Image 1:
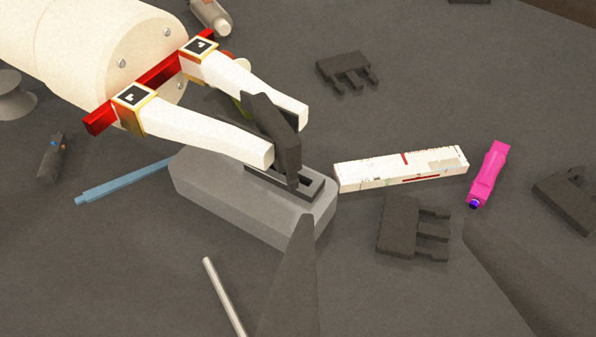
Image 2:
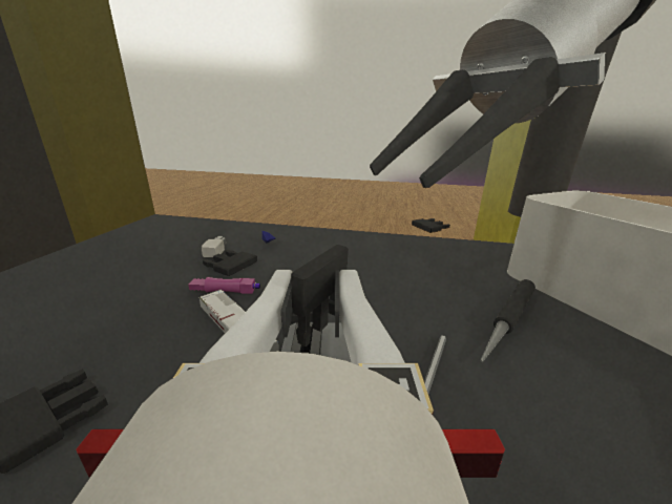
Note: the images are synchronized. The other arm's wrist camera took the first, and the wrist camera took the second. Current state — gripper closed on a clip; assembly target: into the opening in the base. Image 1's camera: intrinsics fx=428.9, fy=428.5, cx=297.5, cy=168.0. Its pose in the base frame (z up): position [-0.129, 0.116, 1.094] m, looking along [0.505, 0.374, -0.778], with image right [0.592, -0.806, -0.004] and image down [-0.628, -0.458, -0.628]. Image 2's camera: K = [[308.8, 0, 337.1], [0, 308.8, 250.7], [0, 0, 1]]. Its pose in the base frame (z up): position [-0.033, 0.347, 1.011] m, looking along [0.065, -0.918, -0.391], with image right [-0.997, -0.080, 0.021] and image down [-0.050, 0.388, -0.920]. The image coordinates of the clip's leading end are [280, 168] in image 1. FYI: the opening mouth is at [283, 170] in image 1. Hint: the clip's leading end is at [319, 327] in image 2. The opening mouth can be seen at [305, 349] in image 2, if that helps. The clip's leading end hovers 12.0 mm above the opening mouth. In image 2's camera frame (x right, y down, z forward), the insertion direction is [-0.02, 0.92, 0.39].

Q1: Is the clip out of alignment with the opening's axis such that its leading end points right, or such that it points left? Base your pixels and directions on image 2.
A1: Left
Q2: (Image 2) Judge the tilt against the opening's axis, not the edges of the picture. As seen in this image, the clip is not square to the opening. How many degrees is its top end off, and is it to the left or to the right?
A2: 2 degrees, to the right
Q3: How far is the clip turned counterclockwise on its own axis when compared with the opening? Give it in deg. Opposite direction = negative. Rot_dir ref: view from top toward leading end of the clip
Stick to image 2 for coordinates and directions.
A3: -30
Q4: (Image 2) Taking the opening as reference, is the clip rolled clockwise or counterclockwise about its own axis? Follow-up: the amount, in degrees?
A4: 30° clockwise
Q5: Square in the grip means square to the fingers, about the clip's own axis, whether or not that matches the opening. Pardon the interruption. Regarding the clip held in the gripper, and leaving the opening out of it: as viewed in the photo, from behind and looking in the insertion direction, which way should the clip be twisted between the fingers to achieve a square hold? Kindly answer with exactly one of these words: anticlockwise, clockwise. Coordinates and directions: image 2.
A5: anticlockwise
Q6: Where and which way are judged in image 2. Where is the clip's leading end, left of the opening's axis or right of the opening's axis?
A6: Right
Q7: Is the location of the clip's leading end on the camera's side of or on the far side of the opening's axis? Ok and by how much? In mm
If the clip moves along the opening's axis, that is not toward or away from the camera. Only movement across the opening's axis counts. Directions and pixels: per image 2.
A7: 3 mm to the far side
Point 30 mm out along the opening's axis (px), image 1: [282, 135]
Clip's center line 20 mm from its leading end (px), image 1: [277, 144]
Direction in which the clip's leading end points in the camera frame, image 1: [0.04, 0.61, 0.79]
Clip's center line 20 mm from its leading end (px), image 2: [321, 294]
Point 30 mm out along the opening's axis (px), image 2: [304, 301]
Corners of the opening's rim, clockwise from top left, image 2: [303, 327], [313, 327], [307, 375], [295, 375]
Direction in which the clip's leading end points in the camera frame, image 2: [-0.05, 0.91, 0.41]
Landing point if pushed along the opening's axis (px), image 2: [320, 345]
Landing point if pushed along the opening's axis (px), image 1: [281, 181]
